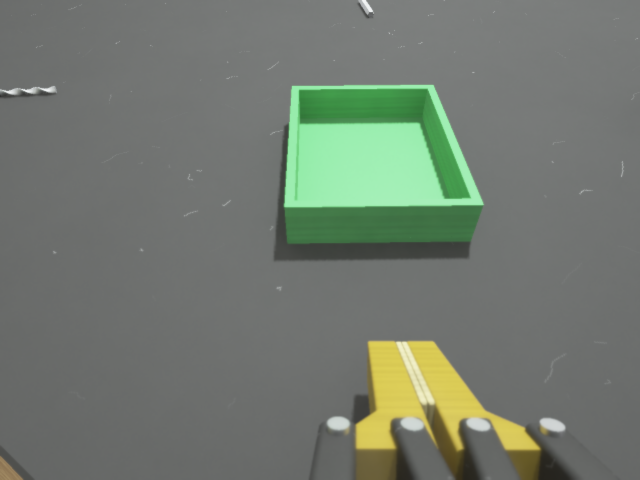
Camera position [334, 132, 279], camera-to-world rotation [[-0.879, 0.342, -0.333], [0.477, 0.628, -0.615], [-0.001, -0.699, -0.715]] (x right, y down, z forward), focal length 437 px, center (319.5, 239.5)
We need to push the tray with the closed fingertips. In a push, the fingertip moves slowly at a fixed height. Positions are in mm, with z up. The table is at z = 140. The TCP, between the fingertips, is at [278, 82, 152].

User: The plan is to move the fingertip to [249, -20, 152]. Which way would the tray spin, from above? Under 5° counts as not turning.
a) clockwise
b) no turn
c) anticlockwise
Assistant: a

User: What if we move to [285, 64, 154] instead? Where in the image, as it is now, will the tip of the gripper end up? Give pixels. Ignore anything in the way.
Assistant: [351, 325]

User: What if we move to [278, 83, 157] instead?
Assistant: [405, 353]
